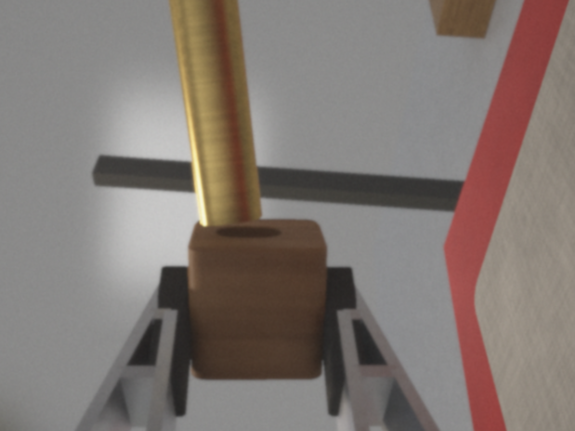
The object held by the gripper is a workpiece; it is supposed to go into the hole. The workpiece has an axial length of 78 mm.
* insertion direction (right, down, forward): [-0.01, 0.95, 0.32]
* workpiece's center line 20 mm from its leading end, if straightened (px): [231, 124]
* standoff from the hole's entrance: 3 mm
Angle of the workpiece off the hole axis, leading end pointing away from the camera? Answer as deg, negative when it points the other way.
0
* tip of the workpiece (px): [231, 218]
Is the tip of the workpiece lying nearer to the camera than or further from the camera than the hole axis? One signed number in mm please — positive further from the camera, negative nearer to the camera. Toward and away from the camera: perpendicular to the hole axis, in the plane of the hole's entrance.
0
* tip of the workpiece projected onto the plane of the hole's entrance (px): [231, 231]
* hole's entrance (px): [249, 231]
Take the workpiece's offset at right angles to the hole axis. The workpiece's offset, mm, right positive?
-4 mm
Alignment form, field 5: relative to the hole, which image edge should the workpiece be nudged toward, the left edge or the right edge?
Right edge
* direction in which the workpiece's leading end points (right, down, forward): [0.10, 0.94, 0.33]
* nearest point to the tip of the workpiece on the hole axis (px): [249, 218]
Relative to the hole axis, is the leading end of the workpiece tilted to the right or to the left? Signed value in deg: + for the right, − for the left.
7
